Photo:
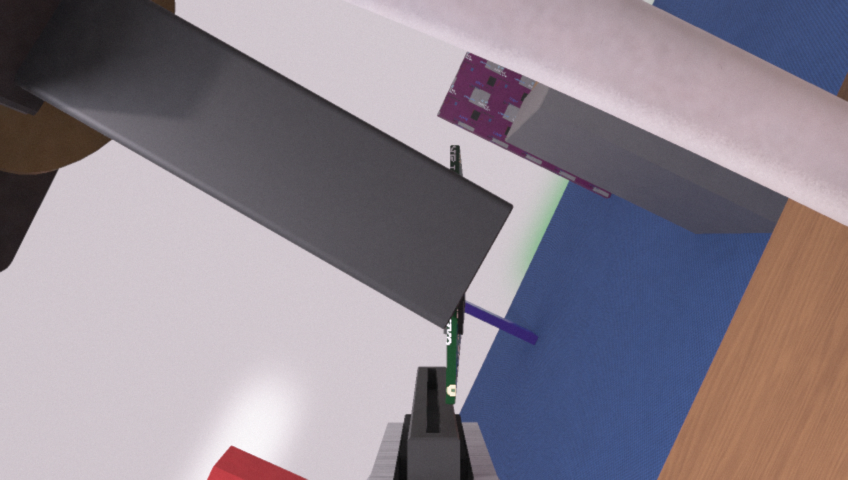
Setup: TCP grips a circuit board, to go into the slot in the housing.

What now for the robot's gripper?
Tilt the circuit board's tail end 3° farther from the camera, pivoting on its leading end. Twist it 4° counterclockwise, as seen from its tail end. Shift the circuit board 5 mm left and 3 mm farther from the camera. Then slide it straight in.
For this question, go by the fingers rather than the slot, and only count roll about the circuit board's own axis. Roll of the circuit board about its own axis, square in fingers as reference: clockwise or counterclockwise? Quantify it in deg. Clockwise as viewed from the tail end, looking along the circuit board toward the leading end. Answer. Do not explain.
Clockwise, 4°
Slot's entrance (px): (432, 392)
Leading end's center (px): (455, 363)
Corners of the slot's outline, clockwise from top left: (427, 368), (436, 368), (441, 432), (425, 432)
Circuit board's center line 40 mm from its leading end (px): (458, 183)
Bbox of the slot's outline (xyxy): [425, 368, 441, 432]
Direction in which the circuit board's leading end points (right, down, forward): [-0.02, 1.00, 0.00]
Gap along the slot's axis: 7 mm
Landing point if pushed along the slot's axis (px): (455, 394)
